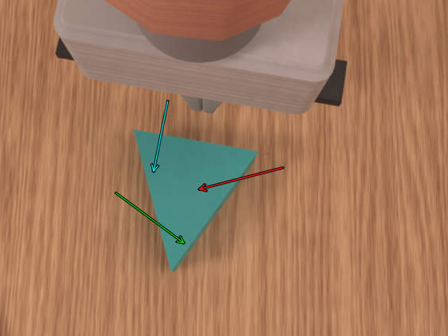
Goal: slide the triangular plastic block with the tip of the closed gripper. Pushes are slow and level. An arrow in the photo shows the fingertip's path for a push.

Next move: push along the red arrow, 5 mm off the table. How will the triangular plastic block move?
It slides, and turns counterclockwise by about 30° (seen from above).
